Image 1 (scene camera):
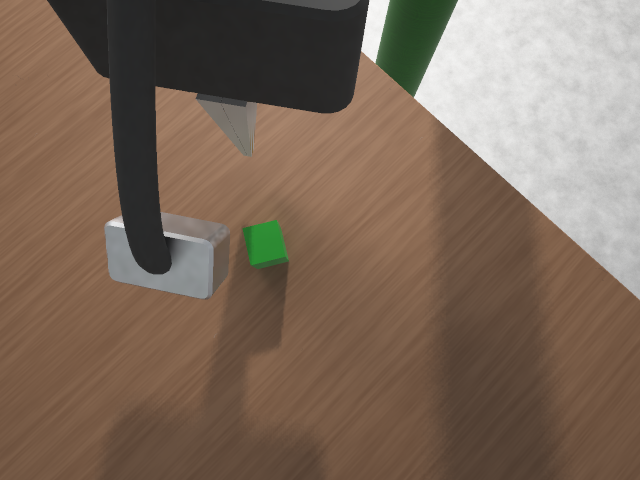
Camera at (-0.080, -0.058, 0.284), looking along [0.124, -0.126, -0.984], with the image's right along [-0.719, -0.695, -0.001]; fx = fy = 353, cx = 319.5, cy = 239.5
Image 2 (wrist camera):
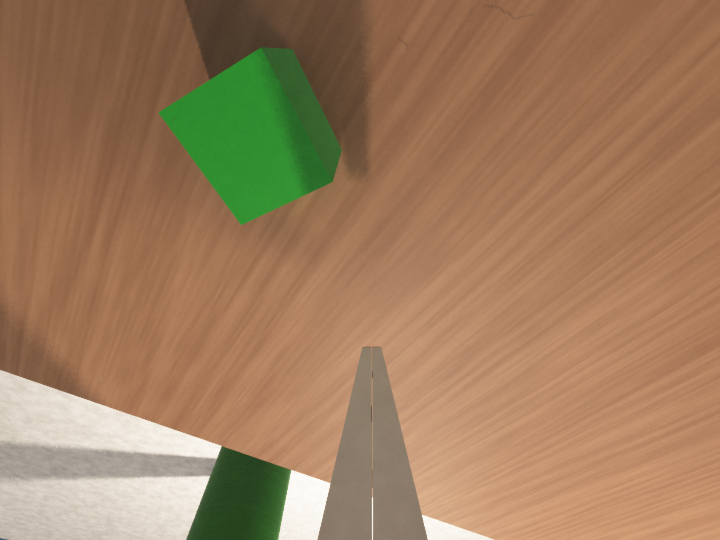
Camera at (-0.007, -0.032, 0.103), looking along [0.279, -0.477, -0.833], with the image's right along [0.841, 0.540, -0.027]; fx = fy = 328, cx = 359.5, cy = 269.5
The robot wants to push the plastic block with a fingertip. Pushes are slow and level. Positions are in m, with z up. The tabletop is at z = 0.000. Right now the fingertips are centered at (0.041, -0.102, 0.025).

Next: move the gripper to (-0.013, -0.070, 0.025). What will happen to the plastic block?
It slides, and turns clockwise by about 15° (seen from above).

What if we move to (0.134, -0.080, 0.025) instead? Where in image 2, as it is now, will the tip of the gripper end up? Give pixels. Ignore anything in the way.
(603, 412)

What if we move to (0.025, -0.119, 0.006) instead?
(316, 321)

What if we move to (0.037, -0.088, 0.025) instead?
(387, 320)

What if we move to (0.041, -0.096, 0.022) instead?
(381, 332)

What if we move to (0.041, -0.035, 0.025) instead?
(525, 191)

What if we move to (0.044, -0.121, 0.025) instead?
(351, 382)
